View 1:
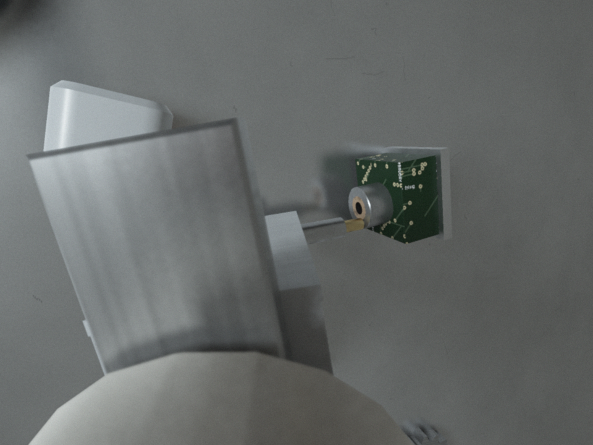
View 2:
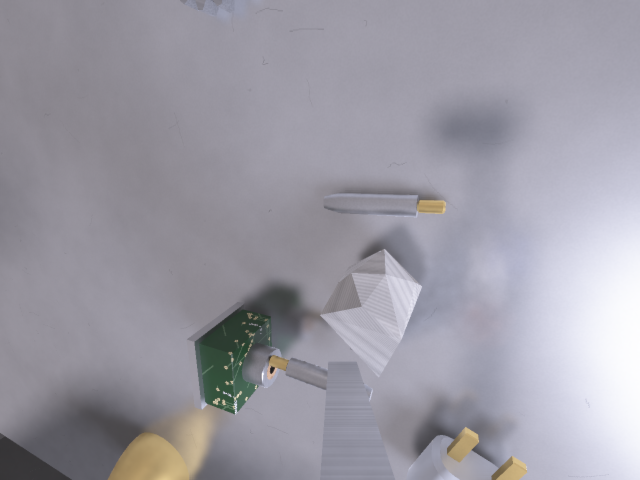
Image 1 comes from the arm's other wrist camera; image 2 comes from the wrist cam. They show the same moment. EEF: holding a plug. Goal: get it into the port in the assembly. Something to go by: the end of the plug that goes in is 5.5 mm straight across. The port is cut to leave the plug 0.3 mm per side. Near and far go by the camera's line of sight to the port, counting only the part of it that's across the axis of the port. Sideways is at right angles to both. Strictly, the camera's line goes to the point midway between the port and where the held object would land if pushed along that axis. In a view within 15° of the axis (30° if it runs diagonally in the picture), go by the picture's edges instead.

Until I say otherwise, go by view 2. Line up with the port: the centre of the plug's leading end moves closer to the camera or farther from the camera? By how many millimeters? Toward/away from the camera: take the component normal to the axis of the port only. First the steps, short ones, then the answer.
View 2: tip at (270, 359), port at (272, 368)
View 1: tip at (362, 223), port at (358, 208)
Let g be the gap along the axis, d the offset away from view 2's camera, and s the offset downward in view 2
s ≈ -3.6 mm
In view 2 it looks -2.3 mm out along the axis: 0.92 g + 0.4 d = -2.3
In view 1 it looks 7.3 mm across the axis (down is positive): -0.86 d - 0.52 s = 7.3
Solving: g = 0.2 mm, d = -6.3 mm
So: Farther, 6.3 mm

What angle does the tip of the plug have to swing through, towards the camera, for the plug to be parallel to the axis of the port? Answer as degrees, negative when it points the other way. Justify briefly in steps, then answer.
If it were straight, the plug would be seen about 66° from end-on
It's seen about 68° from end-on
Its rear end leans 68 - 66 = 2° farther from the camera, so its tip points closer to the camera
So: -2

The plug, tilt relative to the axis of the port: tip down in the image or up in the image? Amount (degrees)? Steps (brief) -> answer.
Tip at (270, 359)
50 mm back along its center line: (365, 393)
If it were straight, that would be at (366, 388)
The difference has a component of 5.2 px down in the image
At about 2.35 px/mm, that's 5.2 / 2.35 = 2.2 mm
Its rear end leans asin(2.2 / 50) = 3° that way, so its tip points up in the image
So: Up, 3°
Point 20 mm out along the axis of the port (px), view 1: (320, 217)
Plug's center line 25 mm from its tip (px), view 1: (313, 232)
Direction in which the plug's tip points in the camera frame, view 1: [0.93, -0.16, 0.34]
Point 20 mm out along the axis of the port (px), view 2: (307, 378)
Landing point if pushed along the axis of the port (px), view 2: (270, 359)
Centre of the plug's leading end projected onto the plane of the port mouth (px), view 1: (362, 223)

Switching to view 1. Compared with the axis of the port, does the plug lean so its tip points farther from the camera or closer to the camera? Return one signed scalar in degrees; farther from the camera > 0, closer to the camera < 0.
1
